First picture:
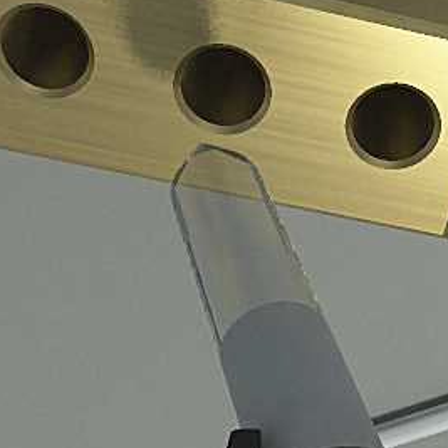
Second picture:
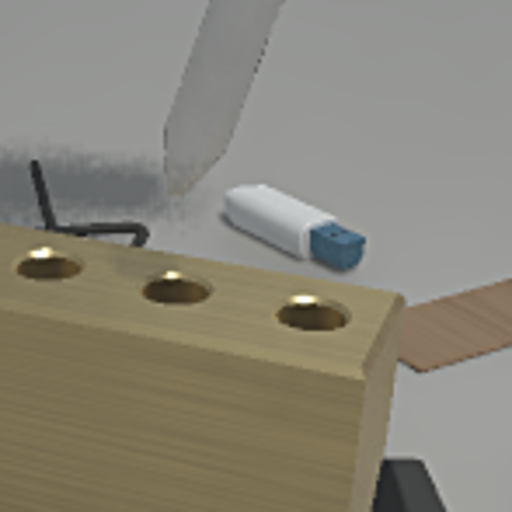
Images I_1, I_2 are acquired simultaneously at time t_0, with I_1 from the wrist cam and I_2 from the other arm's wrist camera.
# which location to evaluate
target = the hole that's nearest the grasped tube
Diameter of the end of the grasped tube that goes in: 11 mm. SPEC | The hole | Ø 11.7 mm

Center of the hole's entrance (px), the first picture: x=222, y=90
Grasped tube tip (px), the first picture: x=202, y=153
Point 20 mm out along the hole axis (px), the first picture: x=207, y=162
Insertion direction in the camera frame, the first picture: [0.00, -0.63, 0.78]
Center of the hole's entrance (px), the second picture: x=175, y=288
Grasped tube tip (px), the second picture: x=175, y=193
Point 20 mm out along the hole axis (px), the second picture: x=180, y=181
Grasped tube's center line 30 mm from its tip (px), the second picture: x=236, y=27
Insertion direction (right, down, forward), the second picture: [0.00, 0.88, 0.47]
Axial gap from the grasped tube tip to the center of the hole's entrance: 17.7 mm
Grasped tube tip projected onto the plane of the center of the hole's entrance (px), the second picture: x=170, y=287
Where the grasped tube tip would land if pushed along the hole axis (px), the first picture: x=216, y=90
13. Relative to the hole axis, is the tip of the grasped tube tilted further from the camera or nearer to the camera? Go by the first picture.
Further
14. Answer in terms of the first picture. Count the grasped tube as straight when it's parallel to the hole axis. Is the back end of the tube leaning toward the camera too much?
Yes
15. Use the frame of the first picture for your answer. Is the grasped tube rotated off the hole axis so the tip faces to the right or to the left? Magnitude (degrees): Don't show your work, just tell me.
Left, 15°
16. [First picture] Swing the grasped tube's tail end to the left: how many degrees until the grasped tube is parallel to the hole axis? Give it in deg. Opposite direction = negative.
15
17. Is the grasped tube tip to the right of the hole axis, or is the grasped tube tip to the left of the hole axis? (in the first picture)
Left
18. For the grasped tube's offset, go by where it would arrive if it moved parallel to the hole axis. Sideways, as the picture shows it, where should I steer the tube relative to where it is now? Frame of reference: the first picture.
Further right
